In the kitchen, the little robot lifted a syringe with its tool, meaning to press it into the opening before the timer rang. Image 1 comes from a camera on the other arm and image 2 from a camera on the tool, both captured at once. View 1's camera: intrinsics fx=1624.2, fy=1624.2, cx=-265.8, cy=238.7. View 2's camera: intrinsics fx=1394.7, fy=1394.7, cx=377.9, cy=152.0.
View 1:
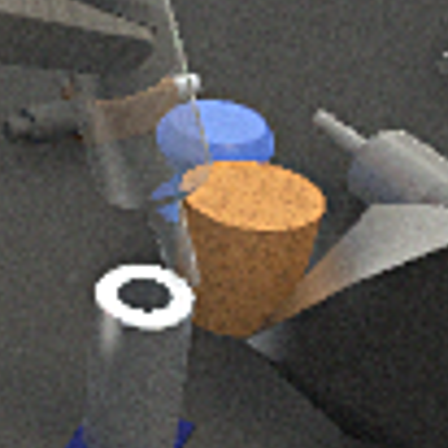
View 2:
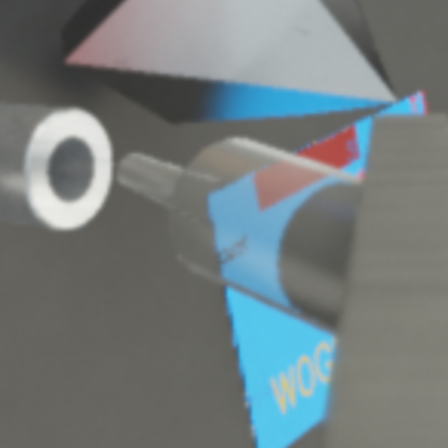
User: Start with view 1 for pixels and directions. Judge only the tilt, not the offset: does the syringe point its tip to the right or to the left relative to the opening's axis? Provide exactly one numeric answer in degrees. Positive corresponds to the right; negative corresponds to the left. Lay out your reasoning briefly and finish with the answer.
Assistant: Tip at (185, 279)
30 mm back along its center line: (142, 131)
If it were straight, that would be at (206, 122)
The difference has a component of 63.0 px to the left
At about 6.99 px/mm, that's 63.0 / 6.99 = 9.0 mm
Its tail end leans asin(9.0 / 30) = 17° that way, so its tip points to the right
Answer: +17
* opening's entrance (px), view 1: (144, 294)
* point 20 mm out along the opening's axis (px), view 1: (156, 194)
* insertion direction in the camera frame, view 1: [0.07, 0.79, 0.61]
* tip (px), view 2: (131, 170)
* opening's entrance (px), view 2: (71, 169)
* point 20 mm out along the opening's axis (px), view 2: (192, 183)
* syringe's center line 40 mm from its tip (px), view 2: (322, 245)
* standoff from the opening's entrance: 4.8 mm
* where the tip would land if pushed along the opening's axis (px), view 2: (104, 167)
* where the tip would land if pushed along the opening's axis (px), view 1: (182, 303)

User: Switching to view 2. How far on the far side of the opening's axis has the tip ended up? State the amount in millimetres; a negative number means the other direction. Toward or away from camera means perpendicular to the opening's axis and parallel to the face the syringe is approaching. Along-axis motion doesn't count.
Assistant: +6.0

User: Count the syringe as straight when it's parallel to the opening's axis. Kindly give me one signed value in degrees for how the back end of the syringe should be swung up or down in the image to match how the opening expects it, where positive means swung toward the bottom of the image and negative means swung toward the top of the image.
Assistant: -9°

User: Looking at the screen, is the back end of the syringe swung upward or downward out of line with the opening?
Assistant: downward
